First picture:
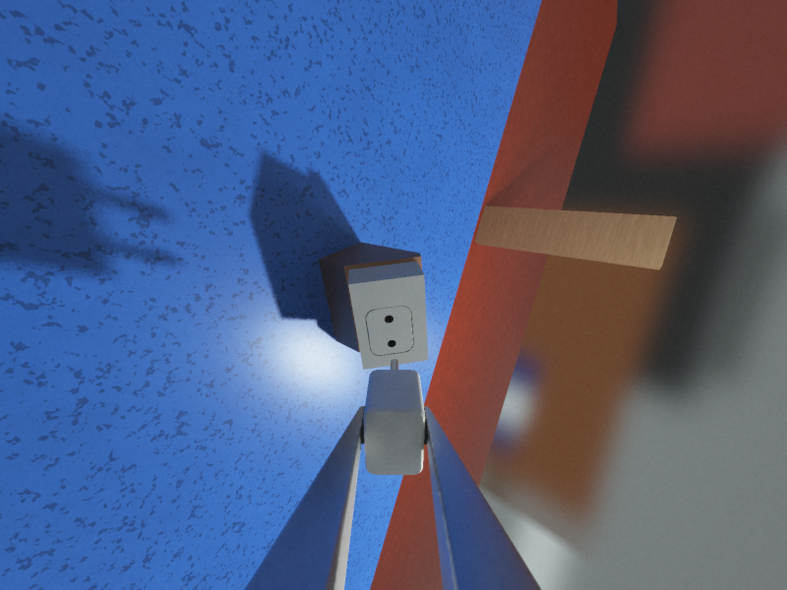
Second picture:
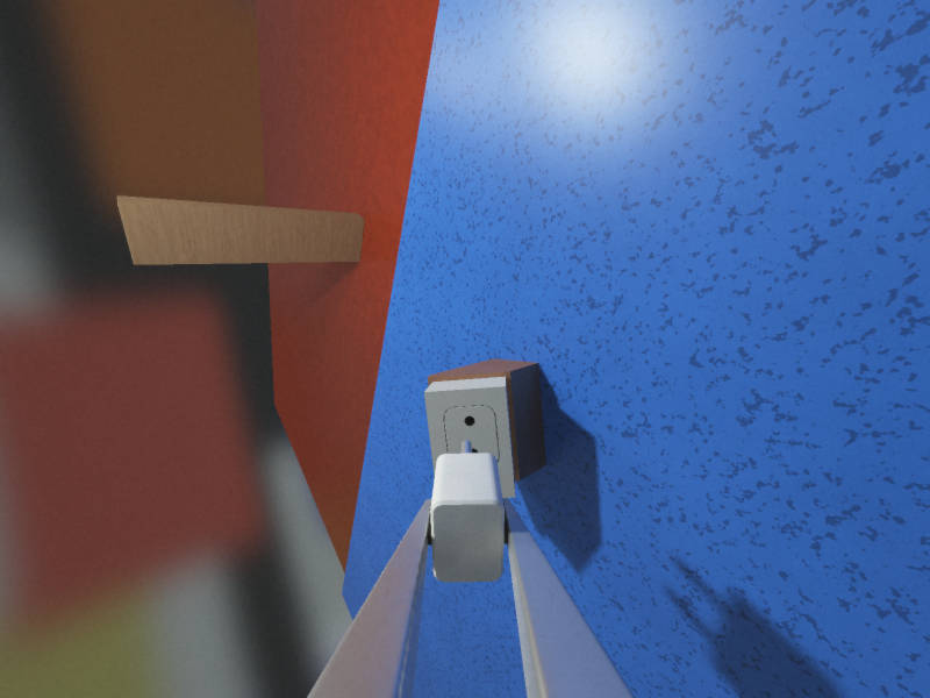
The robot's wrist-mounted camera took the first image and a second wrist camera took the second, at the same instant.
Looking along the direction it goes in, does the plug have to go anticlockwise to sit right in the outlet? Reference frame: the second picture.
Yes
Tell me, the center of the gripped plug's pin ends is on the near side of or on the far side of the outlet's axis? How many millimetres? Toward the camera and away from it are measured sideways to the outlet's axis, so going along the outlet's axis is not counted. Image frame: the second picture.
4 mm to the near side
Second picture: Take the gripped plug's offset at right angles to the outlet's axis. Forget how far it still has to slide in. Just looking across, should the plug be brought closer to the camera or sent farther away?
farther away
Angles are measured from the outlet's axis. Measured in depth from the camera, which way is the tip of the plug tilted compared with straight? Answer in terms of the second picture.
Toward the camera
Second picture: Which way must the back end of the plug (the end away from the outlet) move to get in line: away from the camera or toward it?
Toward it
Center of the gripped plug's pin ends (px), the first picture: [394, 377]
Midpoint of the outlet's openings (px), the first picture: [390, 331]
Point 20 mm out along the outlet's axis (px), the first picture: [394, 350]
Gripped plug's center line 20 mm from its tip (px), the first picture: [394, 402]
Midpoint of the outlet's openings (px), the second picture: [471, 437]
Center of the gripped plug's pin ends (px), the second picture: [466, 462]
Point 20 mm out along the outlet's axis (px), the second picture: [467, 453]
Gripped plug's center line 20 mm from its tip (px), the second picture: [467, 492]
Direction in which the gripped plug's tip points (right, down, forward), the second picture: [0.00, -0.28, 0.96]
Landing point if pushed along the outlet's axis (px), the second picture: [474, 430]
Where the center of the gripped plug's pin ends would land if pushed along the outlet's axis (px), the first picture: [387, 337]
